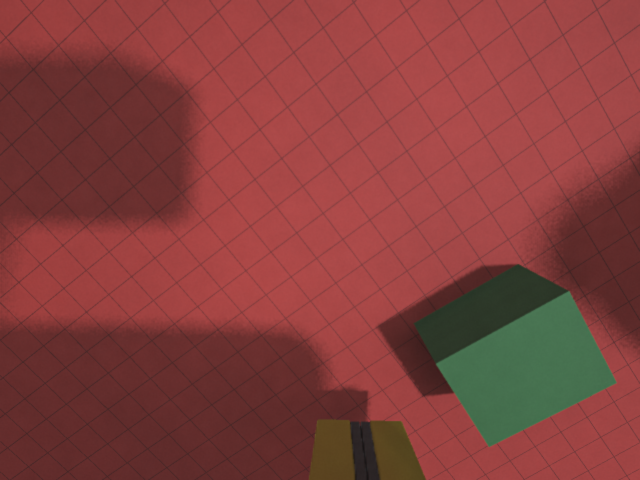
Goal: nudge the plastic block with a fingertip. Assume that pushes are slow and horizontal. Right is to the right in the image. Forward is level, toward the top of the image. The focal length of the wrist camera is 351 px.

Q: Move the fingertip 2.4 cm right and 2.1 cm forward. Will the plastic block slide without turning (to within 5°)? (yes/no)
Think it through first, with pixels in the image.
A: The push goes from [359, 438] to [464, 361].
In the image, it goes mostly right.
The center of mass is at [504, 350]. Projected to the push's height, it's at [511, 357].
The push's line passes above the center of mass.
Pushing right, above the center of mass, turns it clockwise.
Answer: no

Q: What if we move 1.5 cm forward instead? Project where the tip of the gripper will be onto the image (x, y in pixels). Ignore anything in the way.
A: [360, 385]
